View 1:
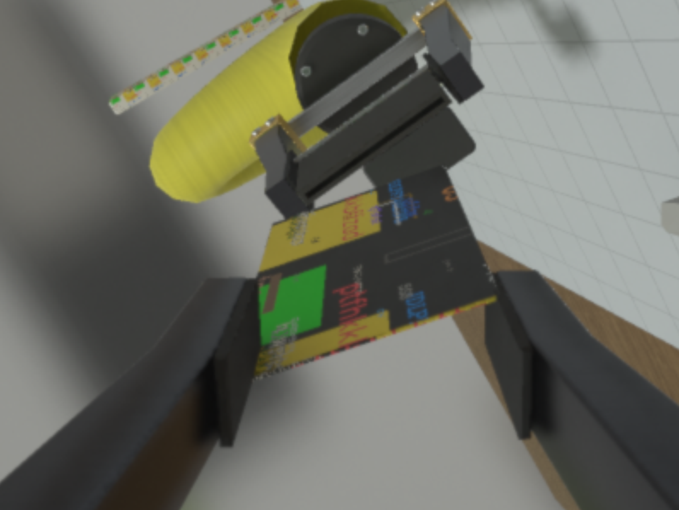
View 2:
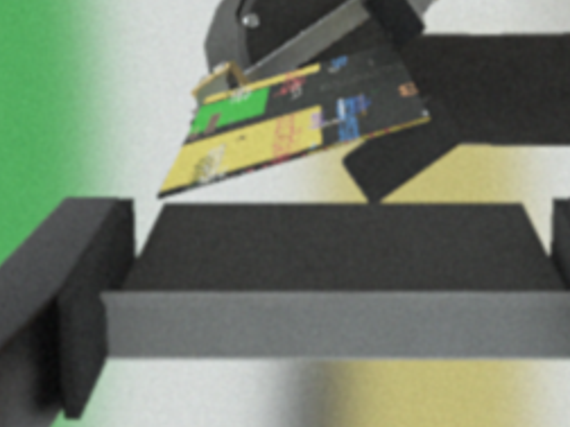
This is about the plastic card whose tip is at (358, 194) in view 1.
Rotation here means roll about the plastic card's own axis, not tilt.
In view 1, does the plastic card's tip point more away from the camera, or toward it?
Away
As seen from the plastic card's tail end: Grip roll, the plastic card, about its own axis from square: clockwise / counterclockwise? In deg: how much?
Counterclockwise, 18°
